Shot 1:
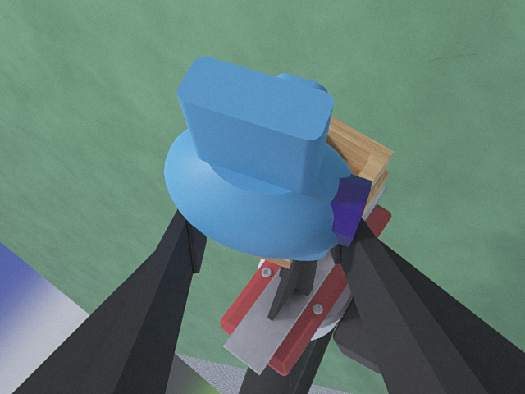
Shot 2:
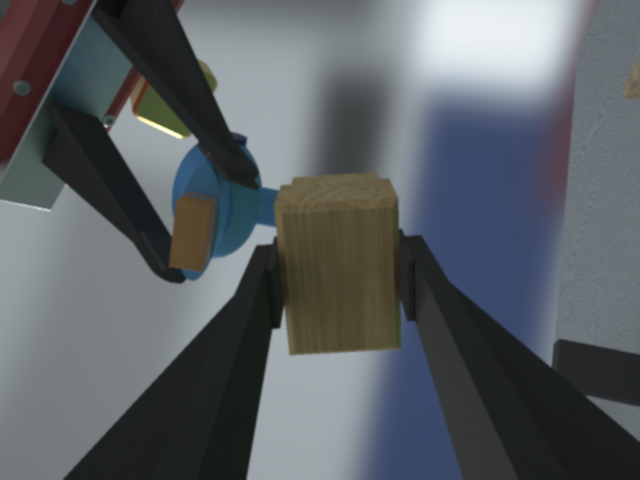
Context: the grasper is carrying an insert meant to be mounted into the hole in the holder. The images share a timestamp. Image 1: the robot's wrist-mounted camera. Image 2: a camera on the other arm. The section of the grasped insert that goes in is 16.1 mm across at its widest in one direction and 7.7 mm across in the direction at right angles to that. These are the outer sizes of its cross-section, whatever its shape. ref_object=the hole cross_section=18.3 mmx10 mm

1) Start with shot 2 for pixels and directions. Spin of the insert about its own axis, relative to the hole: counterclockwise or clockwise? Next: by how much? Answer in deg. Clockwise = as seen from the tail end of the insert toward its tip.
15.0 deg counterclockwise

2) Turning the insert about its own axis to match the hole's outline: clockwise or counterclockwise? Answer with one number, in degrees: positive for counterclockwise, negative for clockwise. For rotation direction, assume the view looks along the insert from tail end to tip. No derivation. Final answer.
-15.0

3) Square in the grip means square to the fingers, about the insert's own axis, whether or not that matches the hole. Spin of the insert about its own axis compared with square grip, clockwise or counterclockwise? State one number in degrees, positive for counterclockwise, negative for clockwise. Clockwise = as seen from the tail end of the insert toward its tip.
-24.5

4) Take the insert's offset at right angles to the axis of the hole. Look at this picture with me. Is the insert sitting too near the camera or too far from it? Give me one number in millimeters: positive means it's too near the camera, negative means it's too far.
-13.5 mm

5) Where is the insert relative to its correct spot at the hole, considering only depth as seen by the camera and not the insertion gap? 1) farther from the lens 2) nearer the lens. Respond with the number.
1
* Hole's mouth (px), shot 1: (336, 150)
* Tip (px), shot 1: (264, 245)
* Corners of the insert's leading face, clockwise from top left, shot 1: (242, 222), (297, 242), (287, 268), (231, 247)
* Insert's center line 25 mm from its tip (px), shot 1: (262, 206)
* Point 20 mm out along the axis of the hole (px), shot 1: (346, 108)
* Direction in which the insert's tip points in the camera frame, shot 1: [0.01, 0.41, 0.91]
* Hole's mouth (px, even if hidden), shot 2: (337, 232)
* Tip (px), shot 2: (188, 239)
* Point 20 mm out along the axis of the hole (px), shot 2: (336, 207)
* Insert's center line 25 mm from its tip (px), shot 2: (210, 208)
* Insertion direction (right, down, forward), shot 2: [0.00, 0.35, -0.94]
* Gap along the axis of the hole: 0.7 mm
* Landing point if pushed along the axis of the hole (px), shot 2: (187, 240)
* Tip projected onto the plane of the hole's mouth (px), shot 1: (264, 245)

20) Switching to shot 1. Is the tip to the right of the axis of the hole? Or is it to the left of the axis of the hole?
Left

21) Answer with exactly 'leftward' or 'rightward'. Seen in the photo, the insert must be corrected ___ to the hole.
rightward
